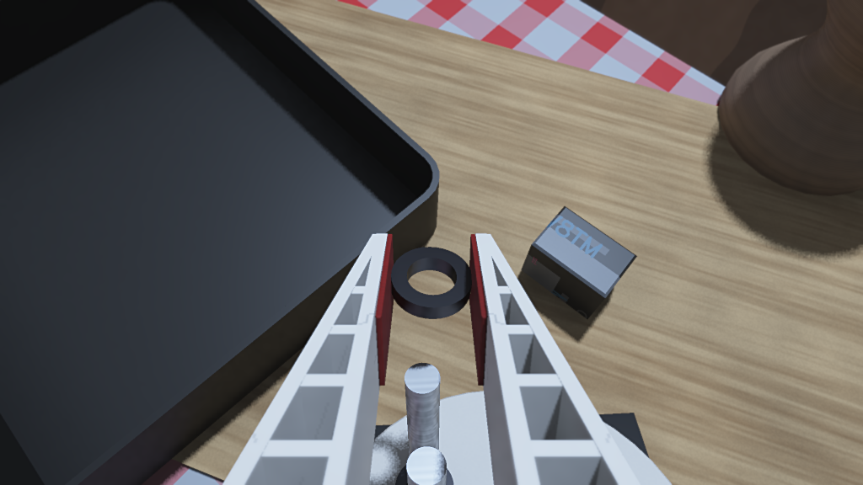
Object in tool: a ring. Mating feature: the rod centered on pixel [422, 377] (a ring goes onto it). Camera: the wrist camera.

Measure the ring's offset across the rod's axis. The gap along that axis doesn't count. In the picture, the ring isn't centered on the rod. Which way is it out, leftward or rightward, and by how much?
Rightward, 2.0 mm
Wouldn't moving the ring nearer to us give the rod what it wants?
Yes
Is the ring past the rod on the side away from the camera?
Yes
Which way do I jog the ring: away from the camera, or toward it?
toward
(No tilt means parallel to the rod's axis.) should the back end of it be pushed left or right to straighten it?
left
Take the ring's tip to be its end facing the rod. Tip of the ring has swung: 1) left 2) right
1
